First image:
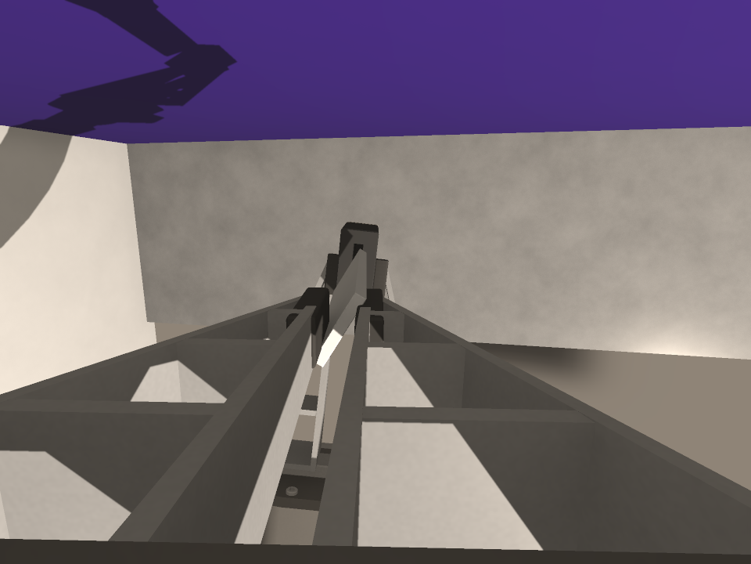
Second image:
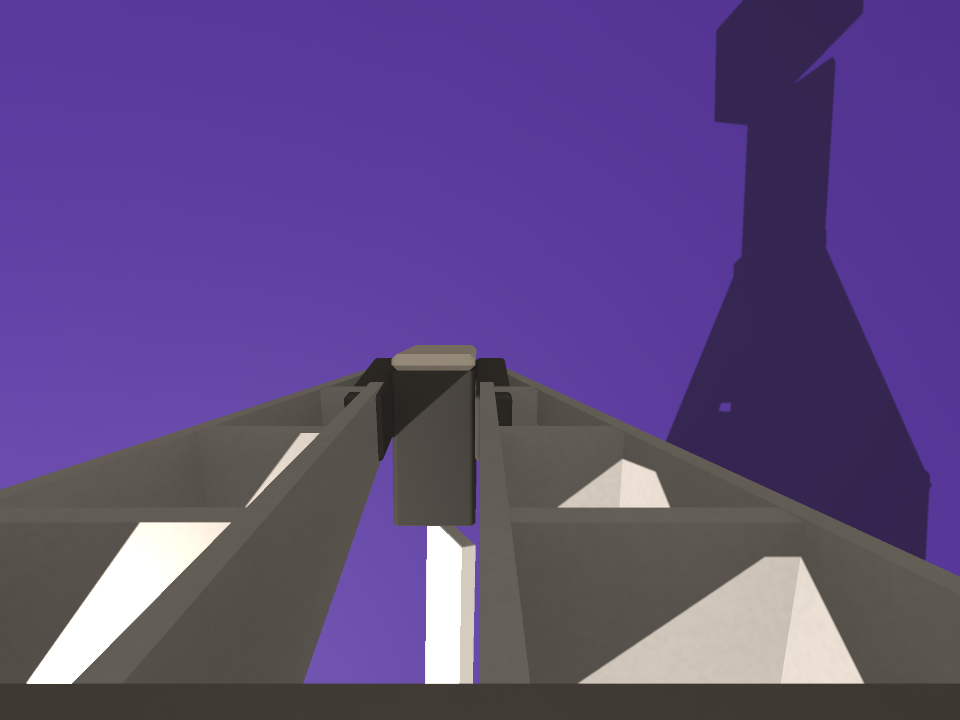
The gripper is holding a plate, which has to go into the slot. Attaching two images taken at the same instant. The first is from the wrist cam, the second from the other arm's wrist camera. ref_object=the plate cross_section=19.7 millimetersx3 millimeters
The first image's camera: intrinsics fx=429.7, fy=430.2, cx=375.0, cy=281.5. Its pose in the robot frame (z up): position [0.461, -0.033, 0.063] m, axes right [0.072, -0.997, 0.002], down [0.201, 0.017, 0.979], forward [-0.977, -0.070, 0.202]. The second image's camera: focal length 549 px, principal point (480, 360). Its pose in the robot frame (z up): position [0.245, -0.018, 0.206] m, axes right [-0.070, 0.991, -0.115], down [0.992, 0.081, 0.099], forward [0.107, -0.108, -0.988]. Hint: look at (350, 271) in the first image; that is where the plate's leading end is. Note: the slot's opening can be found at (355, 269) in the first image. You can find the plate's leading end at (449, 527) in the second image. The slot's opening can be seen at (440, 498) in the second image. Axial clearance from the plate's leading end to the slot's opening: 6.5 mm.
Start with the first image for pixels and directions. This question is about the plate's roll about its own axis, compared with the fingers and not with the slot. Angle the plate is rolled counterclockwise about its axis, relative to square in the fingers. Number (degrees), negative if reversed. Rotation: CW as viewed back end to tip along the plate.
-31

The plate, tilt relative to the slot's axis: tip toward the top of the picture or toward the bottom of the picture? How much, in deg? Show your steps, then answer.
Tip at (350, 271)
50 mm back along its center line: (343, 307)
If it were straight, that would be at (339, 307)
The difference has a component of 0.1 px toward the top of the picture
At about 3.46 px/mm, that's 0.1 / 3.46 = 0.0 mm
Its back end leans asin(0.0 / 50) = 0° that way
Answer: 0 degrees

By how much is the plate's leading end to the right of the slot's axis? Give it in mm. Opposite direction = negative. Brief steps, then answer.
Tip at (350, 271), slot at (355, 269)
Gap along the axis ≈ 6.5 mm
Pushed straight in, it lands at (351, 268)
Its miss has a component of 4.9 px left
Scale that way ≈ 2.46 px/mm
Offset = 4.9 / 2.46 = 2.0 mm
Answer: -2.0

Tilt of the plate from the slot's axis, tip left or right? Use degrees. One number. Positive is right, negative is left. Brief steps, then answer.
Tip at (350, 271)
50 mm back along its center line: (343, 307)
If it were straight, that would be at (339, 307)
The difference has a component of 3.6 px right
At about 3.59 px/mm, that's 3.6 / 3.59 = 1.0 mm
Its back end leans asin(1.0 / 50) = 1° that way, so its tip points left
Answer: -1

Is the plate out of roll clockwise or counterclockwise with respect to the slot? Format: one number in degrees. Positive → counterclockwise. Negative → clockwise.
-25

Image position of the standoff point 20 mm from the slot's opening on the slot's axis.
(353, 279)

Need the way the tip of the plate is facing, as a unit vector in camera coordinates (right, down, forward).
[-0.02, -0.22, 0.98]

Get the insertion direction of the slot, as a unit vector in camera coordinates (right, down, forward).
[0.00, -0.22, 0.98]

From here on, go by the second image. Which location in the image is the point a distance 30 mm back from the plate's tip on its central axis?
(447, 660)

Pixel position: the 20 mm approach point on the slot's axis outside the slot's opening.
(440, 588)

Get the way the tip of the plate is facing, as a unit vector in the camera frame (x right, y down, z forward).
[0.02, -1.00, -0.08]

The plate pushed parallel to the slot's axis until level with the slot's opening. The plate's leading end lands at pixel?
(449, 498)
